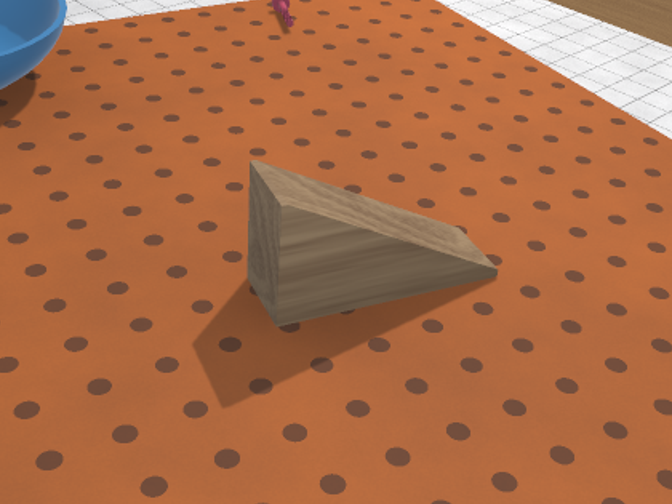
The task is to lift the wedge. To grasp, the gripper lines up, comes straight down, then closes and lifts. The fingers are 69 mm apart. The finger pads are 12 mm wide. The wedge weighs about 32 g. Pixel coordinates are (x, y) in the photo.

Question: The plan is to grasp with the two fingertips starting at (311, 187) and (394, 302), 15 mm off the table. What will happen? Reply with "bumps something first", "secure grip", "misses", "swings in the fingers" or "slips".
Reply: secure grip
